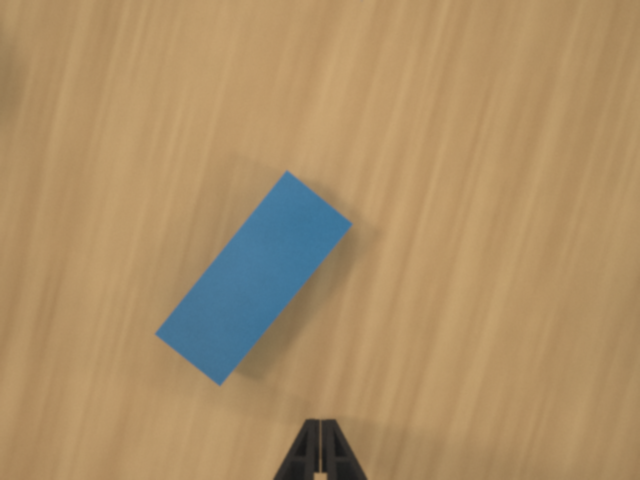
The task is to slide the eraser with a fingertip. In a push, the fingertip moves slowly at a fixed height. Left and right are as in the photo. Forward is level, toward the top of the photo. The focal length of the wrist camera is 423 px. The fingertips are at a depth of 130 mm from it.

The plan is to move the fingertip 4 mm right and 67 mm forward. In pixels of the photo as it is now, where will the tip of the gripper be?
(334, 211)

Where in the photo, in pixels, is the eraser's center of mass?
(256, 276)

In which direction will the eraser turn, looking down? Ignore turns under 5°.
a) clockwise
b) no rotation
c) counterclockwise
c
